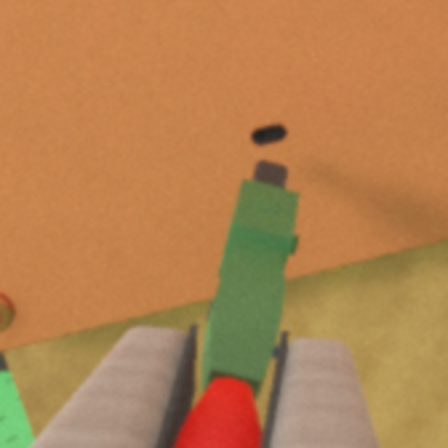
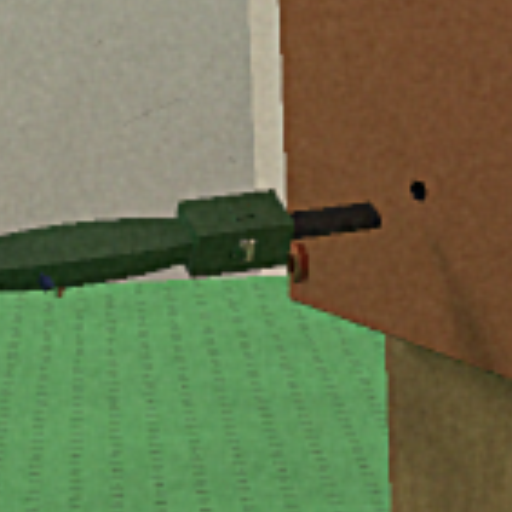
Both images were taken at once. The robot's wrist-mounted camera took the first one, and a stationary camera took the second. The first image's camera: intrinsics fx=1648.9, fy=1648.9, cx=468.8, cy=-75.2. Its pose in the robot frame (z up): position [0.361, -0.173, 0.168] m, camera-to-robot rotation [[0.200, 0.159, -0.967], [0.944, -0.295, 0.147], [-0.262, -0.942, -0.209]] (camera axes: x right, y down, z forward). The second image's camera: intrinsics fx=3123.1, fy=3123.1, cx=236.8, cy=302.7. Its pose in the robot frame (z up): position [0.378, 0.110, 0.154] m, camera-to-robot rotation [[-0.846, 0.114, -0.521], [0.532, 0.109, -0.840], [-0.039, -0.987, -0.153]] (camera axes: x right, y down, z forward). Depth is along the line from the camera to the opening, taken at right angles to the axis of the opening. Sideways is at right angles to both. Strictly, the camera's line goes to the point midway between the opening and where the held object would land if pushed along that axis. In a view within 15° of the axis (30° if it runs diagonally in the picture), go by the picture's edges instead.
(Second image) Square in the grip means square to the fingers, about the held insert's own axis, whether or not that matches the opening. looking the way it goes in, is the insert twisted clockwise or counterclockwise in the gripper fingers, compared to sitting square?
clockwise

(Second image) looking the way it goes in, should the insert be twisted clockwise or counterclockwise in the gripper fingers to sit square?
counterclockwise

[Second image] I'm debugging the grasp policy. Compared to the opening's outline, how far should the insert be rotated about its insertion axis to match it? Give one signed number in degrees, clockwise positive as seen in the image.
-32°

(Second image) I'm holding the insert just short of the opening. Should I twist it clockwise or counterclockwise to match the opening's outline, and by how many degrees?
Counterclockwise, 32 degrees.

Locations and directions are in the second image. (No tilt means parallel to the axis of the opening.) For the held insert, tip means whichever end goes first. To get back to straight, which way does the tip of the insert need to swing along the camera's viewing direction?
Toward the camera

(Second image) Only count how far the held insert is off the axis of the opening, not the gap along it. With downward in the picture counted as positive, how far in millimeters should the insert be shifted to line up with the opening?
-2.3 mm

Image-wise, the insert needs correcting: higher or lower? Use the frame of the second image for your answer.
Higher

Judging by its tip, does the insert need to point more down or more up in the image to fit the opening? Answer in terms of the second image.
down

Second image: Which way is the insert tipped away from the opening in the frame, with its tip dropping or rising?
rising
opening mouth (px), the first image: [269, 134]
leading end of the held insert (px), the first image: [271, 168]
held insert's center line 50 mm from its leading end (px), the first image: [229, 399]
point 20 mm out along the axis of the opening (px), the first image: [244, 200]
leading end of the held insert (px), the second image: [375, 215]
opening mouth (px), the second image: [418, 190]
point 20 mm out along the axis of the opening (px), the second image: [250, 204]
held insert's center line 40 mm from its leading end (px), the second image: [35, 259]
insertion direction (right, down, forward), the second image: [0.94, -0.09, 0.33]
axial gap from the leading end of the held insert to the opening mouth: 5.5 mm
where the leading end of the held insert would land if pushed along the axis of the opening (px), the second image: [420, 211]
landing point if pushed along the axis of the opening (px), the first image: [277, 151]
